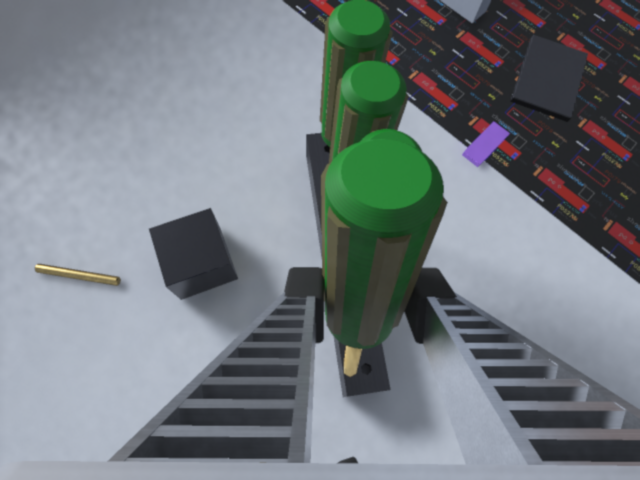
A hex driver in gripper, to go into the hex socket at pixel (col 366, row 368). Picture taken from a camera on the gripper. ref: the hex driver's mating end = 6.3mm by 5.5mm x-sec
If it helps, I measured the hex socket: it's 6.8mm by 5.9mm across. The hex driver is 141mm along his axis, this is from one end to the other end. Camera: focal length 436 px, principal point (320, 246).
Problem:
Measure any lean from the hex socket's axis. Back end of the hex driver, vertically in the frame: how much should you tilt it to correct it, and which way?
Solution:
11°, down

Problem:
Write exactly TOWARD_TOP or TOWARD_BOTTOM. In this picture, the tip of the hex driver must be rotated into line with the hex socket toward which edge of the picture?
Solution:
TOWARD_TOP

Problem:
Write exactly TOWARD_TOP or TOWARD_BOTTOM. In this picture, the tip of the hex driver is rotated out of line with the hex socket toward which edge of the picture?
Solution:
TOWARD_BOTTOM

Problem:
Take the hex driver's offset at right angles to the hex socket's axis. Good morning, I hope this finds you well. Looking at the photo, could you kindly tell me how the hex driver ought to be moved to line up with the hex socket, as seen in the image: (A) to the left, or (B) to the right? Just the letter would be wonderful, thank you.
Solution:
B

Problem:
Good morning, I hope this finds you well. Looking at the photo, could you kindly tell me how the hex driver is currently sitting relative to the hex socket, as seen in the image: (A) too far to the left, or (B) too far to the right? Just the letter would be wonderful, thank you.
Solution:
A

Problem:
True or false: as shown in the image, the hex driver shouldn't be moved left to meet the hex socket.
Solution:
True

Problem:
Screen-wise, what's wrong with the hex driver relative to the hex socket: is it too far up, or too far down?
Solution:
It's too far down on the screen.

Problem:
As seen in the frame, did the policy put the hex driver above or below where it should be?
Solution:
Below

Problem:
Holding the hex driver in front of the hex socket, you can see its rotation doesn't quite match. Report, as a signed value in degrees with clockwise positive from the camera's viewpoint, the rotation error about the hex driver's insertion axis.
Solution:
+9 degrees

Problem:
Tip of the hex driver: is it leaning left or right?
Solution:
Right.
